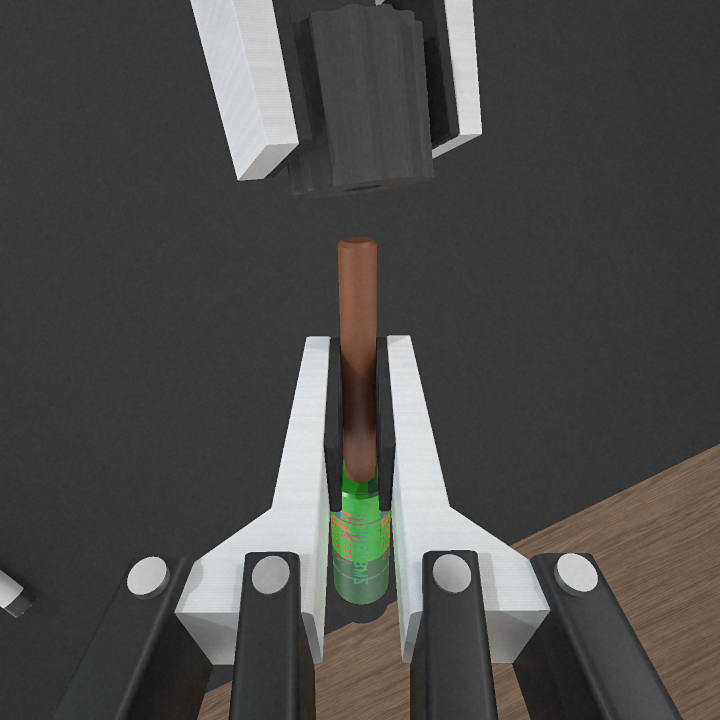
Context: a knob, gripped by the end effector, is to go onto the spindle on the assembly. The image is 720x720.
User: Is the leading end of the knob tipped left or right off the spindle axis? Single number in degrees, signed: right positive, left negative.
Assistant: 7
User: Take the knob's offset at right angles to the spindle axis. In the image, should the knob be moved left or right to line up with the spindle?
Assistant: Left
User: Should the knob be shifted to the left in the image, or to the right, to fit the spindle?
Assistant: It should be shifted to the left.
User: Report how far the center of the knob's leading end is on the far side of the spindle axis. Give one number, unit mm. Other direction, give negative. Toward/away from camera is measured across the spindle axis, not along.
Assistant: 4.5
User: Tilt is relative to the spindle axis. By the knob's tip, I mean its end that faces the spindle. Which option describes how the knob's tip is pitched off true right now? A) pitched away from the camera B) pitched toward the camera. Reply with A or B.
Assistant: B
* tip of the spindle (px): [357, 240]
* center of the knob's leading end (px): [362, 188]
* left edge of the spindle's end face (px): [341, 240]
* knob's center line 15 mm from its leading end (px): [351, 97]
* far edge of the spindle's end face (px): [357, 236]
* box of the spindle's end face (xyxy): [341, 236, 372, 243]
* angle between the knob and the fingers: 5°
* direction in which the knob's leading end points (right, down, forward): [0.13, 0.95, 0.28]
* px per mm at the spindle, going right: 5.4
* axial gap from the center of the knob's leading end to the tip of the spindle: 8.5 mm
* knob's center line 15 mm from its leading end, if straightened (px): [361, 94]
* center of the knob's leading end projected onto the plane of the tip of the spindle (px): [362, 235]
